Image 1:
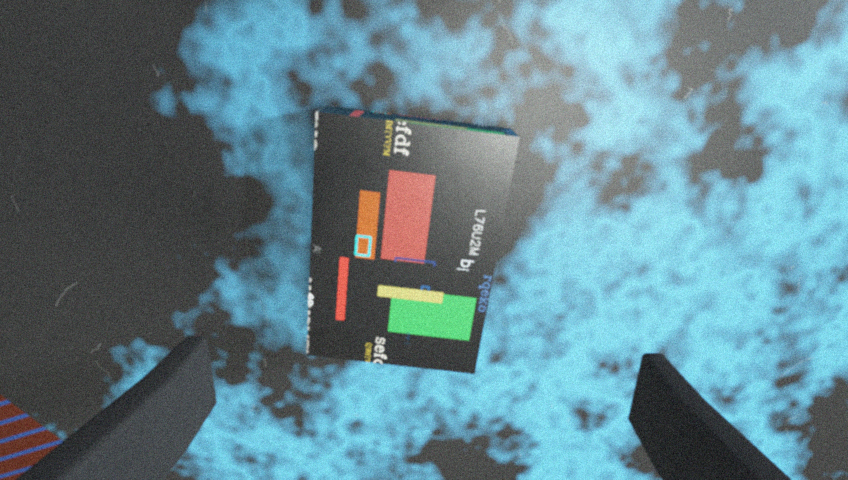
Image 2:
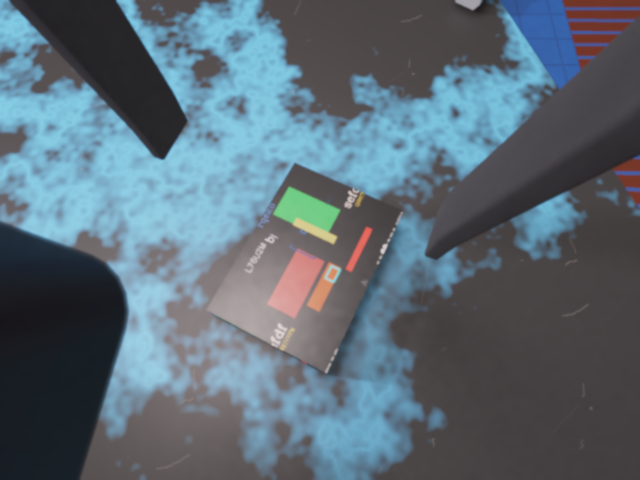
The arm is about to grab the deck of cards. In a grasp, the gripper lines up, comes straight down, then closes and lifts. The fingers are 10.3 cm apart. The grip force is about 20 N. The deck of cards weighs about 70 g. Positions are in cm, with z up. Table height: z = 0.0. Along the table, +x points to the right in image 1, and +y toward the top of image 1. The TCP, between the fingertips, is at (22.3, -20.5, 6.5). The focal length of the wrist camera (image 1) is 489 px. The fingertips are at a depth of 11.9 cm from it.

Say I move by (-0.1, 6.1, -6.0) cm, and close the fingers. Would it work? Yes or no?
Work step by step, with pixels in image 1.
Open fingertips: (259, 90) and (588, 102)
Their height above the table: 0.5 cm
Way in: clear.
The fingers overlap it by 1.2 cm from their tips.
They meet a corner or a slope.
That's too steep for friction to hold.
Answer: No

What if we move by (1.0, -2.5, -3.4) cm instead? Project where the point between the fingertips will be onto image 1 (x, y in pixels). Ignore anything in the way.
(456, 377)

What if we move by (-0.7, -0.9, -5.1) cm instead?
(405, 309)

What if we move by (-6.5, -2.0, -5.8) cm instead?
(252, 324)

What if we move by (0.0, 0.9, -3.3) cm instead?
(425, 286)

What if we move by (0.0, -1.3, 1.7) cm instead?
(421, 478)

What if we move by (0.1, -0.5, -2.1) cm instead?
(427, 347)

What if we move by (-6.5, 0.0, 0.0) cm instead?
(159, 376)
